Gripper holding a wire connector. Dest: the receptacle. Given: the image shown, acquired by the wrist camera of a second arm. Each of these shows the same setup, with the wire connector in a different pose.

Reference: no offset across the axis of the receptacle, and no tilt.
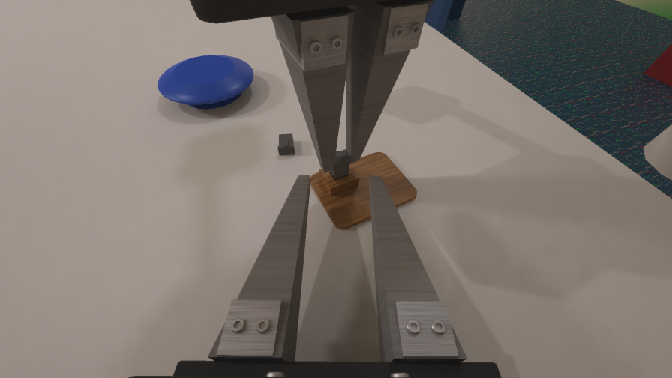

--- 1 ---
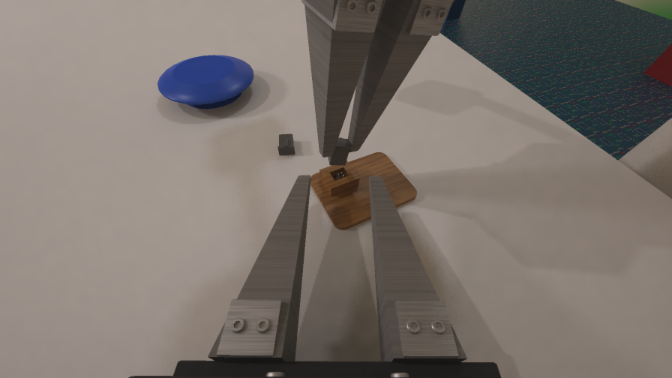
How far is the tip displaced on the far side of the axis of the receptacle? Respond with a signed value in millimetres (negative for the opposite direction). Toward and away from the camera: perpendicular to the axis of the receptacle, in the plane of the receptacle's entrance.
3.2

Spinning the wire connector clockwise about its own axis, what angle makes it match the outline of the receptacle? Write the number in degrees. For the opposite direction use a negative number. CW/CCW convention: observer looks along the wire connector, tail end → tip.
-18

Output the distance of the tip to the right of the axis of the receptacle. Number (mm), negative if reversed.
-2.2
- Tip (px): (336, 161)
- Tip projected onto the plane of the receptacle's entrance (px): (336, 170)
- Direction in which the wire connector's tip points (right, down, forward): [-0.19, 0.67, 0.72]

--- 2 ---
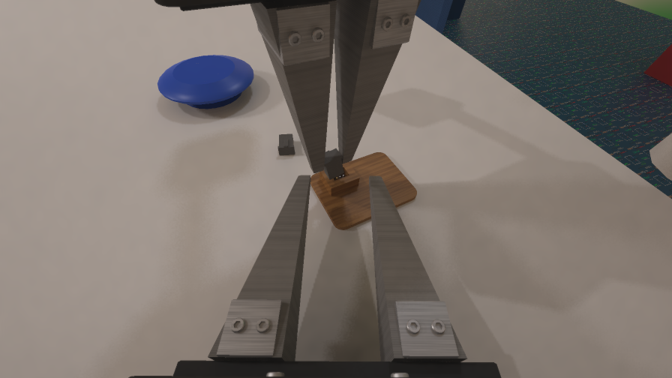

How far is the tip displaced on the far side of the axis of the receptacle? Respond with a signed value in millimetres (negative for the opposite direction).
-4.0

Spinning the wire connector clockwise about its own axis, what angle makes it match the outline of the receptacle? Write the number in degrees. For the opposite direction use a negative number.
0

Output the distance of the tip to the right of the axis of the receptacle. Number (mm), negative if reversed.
-3.3
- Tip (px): (334, 173)
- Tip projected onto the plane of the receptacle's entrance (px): (334, 177)
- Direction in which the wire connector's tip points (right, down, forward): [0.13, 0.59, 0.80]

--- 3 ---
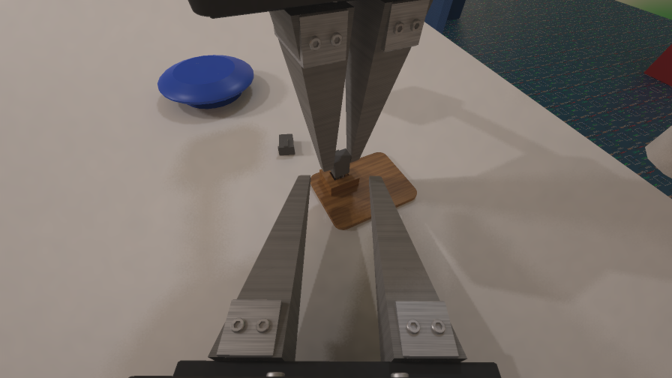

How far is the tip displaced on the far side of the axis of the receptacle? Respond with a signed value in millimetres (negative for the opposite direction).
-0.2

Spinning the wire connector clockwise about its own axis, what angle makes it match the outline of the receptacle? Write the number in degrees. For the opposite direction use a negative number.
0

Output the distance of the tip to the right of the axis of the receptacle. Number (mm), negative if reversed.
0.1
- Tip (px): (339, 171)
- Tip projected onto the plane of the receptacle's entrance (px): (339, 174)
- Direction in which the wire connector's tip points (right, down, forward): [-0.03, 0.58, 0.81]

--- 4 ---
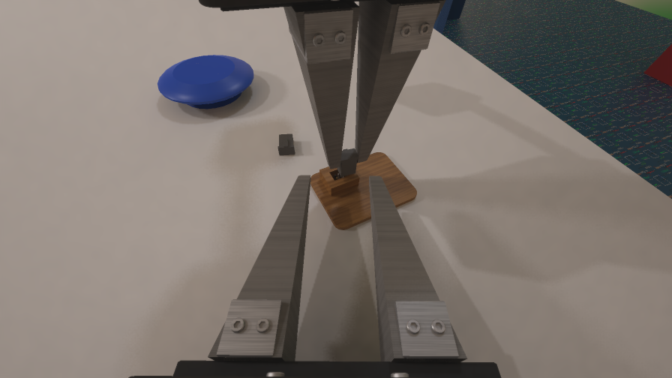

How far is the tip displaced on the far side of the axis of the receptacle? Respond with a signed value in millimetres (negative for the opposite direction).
1.5

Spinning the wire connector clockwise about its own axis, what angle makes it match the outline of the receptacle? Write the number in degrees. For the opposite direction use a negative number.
-8

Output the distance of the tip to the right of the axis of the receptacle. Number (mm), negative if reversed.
4.6
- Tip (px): (346, 171)
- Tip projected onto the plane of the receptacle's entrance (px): (346, 172)
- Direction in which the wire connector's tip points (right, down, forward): [-0.05, 0.61, 0.79]
